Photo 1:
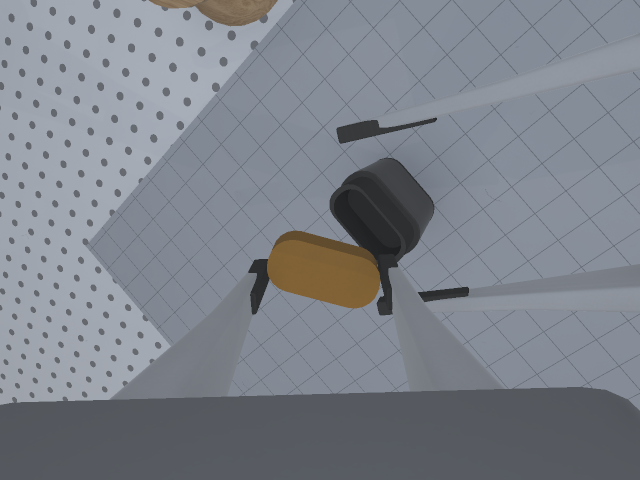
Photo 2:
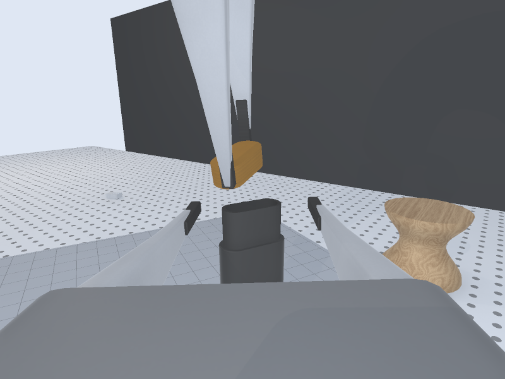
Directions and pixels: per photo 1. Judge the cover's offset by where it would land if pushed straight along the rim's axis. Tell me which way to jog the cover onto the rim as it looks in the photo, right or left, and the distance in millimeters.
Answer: Right, 13 millimeters

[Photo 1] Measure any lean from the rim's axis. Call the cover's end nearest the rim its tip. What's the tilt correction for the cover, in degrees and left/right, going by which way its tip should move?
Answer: 16° right

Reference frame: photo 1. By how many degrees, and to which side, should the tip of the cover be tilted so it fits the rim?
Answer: 16° to the right

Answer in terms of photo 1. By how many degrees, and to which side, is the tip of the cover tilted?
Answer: 16° to the left

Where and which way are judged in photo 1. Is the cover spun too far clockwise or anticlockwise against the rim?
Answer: anticlockwise

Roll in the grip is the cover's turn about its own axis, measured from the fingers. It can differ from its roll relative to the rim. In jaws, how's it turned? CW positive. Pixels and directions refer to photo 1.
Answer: +18°

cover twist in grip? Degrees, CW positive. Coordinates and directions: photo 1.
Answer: +18°

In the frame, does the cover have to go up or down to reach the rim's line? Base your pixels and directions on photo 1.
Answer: It has to go up in the frame.
